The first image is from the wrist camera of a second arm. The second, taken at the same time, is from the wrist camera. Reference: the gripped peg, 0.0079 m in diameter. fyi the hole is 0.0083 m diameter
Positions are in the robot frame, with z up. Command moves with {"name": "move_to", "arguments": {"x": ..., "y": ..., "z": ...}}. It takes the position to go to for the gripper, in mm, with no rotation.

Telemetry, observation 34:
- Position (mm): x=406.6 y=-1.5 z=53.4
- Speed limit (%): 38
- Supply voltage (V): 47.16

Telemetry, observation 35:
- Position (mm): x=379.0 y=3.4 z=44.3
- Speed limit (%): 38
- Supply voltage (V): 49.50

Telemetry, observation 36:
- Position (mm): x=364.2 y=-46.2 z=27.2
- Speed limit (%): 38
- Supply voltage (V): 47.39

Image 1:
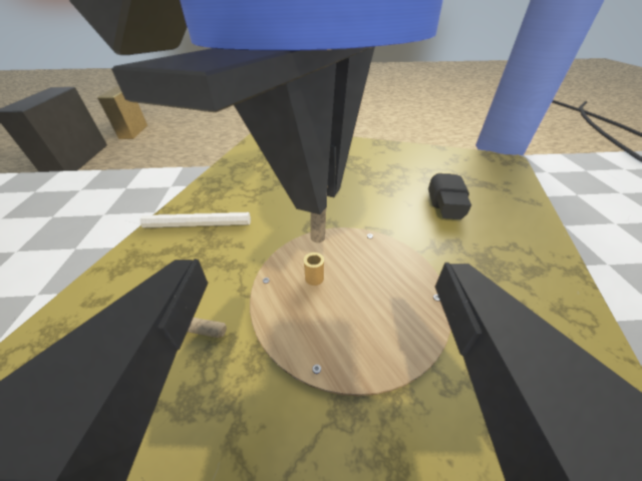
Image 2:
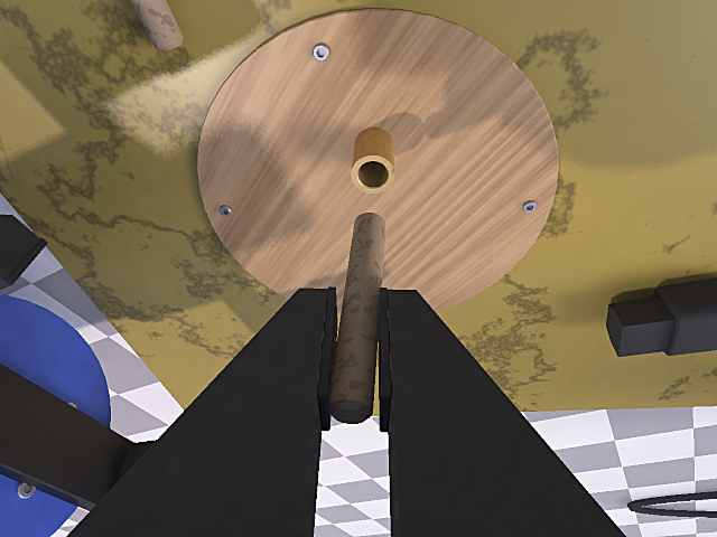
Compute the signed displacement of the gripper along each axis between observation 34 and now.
x=-42.4 y=-44.7 z=-26.2
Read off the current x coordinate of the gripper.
364.2
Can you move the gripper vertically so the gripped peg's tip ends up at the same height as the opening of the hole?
{"name": "move_to", "arguments": {"x": 364.2, "y": -46.2, "z": 9.7}}
